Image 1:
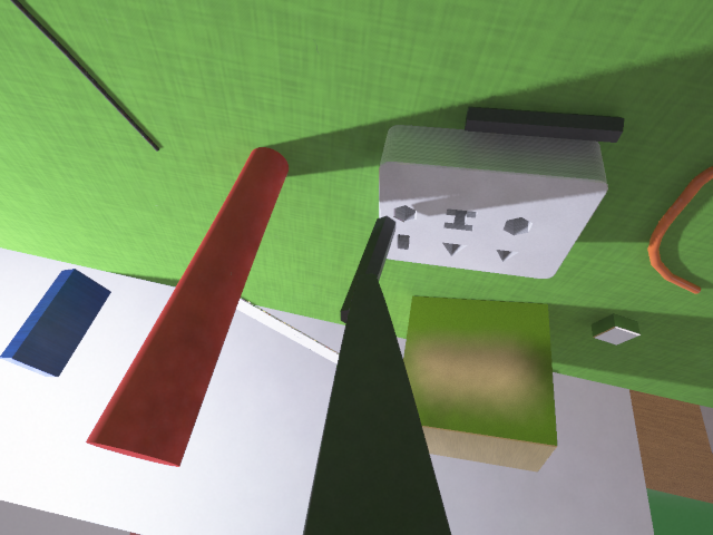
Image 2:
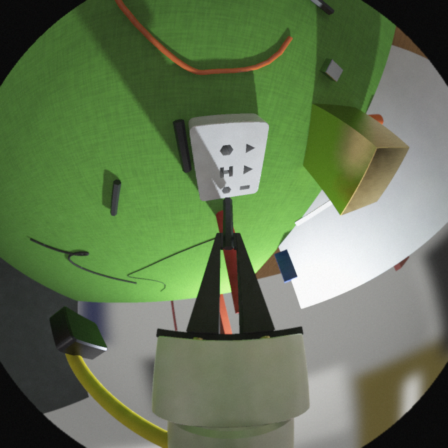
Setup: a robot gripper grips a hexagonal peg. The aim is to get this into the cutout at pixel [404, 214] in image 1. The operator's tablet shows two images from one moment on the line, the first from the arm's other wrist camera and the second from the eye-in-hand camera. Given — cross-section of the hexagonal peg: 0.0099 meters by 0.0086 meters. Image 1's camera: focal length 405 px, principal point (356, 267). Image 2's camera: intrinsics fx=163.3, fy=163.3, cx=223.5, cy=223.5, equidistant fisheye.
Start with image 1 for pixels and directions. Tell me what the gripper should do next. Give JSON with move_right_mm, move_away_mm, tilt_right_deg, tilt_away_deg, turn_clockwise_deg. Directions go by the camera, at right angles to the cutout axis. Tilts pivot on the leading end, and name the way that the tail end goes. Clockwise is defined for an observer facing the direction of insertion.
{"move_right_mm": 7.2, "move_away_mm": -0.4, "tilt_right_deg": 5, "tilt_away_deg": 12, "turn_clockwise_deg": 0}
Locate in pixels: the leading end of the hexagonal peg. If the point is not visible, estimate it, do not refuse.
(386, 224)
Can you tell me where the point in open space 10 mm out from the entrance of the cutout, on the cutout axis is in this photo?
(401, 231)
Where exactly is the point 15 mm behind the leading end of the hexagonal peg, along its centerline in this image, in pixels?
(378, 246)
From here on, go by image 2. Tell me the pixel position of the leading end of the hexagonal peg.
(227, 200)
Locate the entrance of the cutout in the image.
(226, 190)
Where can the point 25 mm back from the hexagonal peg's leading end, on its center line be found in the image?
(228, 219)
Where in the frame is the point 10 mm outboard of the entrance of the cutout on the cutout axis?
(228, 196)
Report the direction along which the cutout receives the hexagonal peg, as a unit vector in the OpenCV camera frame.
[-0.21, -0.80, 0.56]
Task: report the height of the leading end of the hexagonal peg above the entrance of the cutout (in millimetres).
7.6
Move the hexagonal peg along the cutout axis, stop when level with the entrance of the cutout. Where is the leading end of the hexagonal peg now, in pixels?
(226, 195)
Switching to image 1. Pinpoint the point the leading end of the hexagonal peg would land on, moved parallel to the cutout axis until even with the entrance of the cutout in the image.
(389, 211)
